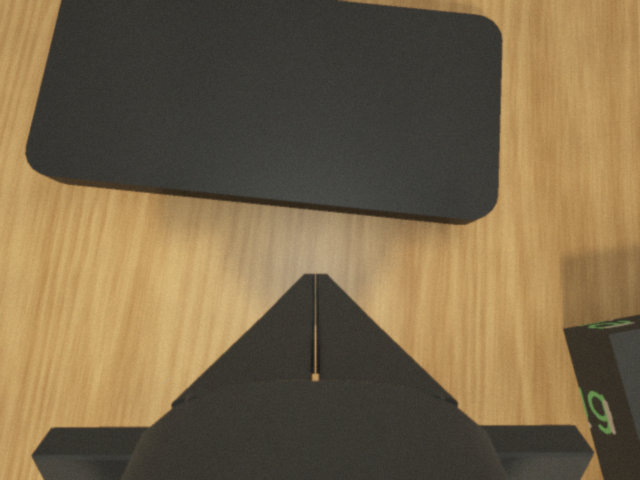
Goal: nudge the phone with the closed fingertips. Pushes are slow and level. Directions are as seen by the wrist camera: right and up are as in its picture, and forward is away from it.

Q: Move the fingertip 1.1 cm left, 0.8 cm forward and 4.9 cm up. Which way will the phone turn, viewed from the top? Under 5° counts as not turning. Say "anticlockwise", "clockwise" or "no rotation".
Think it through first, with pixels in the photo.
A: The push goes from [315, 288] to [284, 145].
In the photo, it goes mostly up.
The center of mass is at [273, 98].
The push's line passes through the center of mass.
Pushing up, through the center of mass, slides it with almost no turn.
Answer: no rotation

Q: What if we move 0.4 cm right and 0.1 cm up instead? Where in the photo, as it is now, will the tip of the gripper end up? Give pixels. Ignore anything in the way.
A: [327, 285]

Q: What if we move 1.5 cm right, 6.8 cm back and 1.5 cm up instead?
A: [414, 244]

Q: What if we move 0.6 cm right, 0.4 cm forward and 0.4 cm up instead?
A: [334, 275]

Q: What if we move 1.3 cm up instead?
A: [315, 249]

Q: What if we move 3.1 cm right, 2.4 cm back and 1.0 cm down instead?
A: [433, 340]
